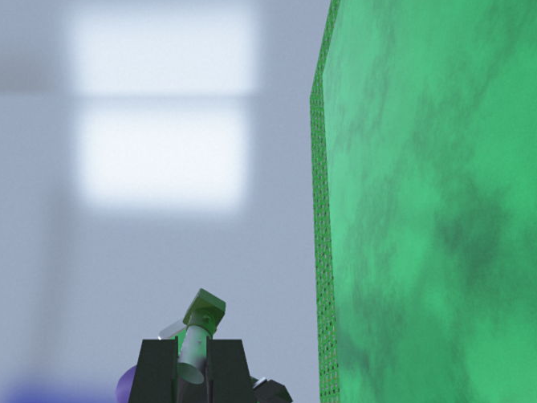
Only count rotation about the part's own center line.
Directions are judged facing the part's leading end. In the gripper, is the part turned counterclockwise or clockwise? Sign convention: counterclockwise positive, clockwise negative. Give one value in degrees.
30
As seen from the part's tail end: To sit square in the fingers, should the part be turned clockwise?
no
